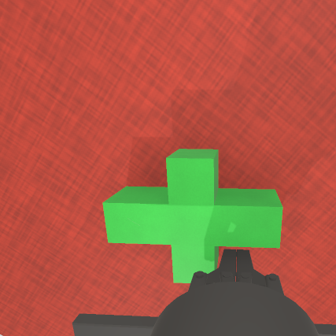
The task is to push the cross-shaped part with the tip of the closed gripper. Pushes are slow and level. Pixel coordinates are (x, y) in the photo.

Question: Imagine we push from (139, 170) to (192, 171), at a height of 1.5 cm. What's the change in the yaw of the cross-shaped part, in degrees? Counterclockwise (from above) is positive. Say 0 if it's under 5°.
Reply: -24
